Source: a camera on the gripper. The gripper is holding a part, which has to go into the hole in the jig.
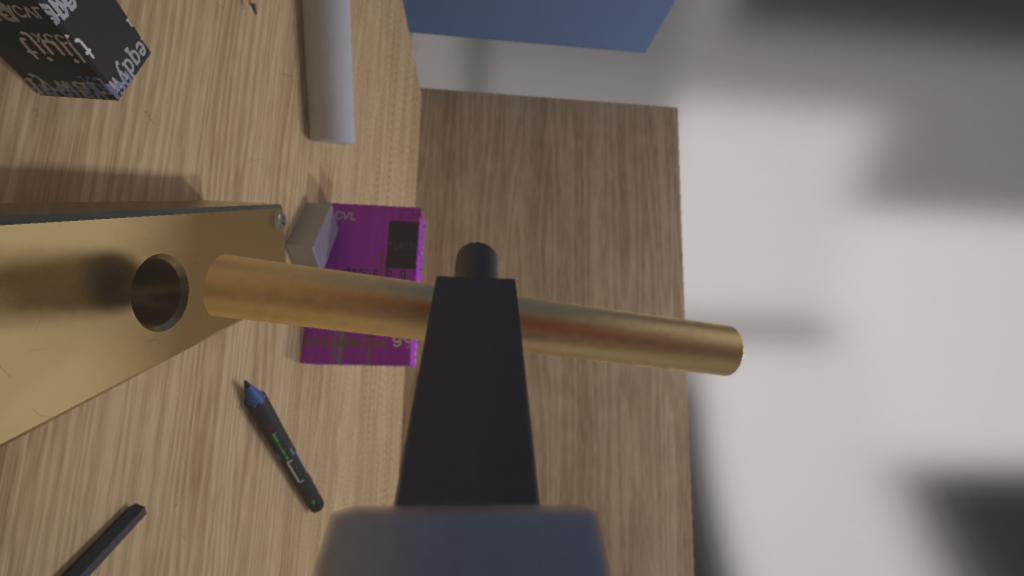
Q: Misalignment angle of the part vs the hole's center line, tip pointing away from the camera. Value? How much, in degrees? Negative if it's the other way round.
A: -5
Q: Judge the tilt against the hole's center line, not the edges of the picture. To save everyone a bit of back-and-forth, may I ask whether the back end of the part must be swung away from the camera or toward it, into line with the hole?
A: Toward
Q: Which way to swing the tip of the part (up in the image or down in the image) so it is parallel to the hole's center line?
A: down
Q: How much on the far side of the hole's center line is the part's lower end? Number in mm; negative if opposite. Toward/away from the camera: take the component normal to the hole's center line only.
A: 1.7
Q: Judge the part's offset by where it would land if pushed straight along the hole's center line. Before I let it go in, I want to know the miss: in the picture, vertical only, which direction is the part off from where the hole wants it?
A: Up
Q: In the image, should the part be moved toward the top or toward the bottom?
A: Bottom
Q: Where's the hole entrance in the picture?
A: (162, 292)
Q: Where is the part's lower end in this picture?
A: (221, 285)
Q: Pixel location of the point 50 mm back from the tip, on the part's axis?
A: (438, 313)
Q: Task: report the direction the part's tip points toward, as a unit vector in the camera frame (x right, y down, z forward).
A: [-0.97, -0.14, -0.17]
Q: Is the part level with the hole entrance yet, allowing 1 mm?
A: no
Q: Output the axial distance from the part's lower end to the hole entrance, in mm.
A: 11.4 mm
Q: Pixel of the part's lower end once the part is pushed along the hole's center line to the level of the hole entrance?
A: (168, 283)
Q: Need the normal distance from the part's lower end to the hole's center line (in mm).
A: 2.8 mm
